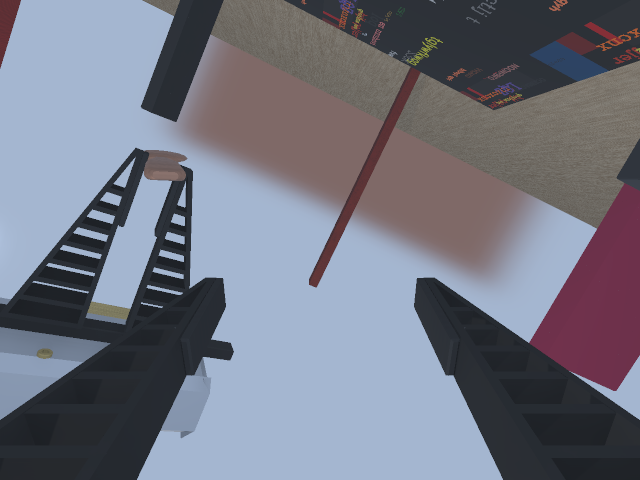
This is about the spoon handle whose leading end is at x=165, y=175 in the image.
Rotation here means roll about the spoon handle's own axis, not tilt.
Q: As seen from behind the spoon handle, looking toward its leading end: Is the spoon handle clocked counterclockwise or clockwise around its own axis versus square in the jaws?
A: clockwise
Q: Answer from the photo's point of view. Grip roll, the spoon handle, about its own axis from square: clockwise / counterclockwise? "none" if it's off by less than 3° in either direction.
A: counterclockwise
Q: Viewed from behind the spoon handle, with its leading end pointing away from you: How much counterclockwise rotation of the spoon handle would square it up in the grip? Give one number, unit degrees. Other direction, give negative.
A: +19
